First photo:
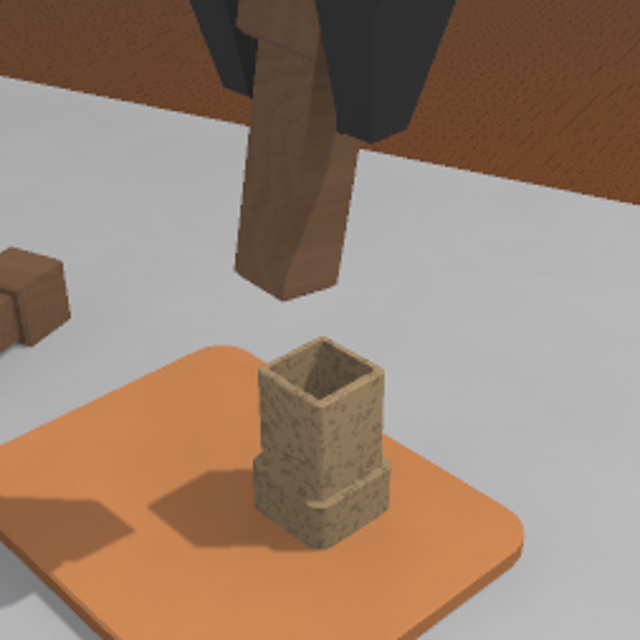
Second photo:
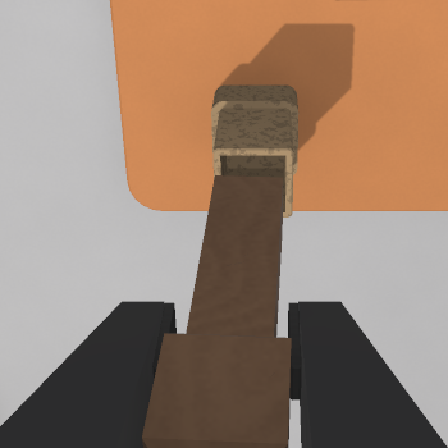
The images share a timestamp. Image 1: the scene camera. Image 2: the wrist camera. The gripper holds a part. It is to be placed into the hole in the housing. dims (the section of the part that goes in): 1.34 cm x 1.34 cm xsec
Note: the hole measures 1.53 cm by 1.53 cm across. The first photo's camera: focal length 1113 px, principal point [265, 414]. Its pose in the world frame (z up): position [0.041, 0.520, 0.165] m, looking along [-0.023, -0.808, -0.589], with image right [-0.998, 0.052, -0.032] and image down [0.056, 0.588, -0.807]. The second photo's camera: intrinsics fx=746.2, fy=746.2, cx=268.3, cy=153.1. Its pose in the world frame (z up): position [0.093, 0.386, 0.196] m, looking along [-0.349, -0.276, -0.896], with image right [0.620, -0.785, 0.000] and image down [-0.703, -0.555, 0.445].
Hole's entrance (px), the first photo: [321, 368]
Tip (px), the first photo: [284, 282]
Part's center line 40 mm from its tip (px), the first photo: [314, 61]
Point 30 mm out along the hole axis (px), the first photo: [320, 232]
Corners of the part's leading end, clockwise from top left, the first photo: [240, 276], [287, 263], [329, 288], [282, 302]
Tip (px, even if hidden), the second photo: [249, 200]
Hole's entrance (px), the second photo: [253, 184]
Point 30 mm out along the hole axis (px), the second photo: [250, 256]
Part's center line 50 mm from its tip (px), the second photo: [225, 410]
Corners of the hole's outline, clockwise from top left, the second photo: [220, 155], [286, 155], [285, 212], [222, 212]
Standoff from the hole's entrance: 23 mm
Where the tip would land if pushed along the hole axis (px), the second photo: [252, 149]
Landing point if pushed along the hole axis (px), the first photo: [287, 387]

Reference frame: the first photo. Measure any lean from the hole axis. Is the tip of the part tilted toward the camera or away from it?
toward

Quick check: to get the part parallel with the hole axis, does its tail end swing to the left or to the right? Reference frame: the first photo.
Left

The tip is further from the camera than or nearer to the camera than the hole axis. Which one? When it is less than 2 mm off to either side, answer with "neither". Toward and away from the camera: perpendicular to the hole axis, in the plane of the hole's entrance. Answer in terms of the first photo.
Nearer

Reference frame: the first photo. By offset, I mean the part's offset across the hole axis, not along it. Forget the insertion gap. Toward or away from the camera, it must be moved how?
Away from the camera
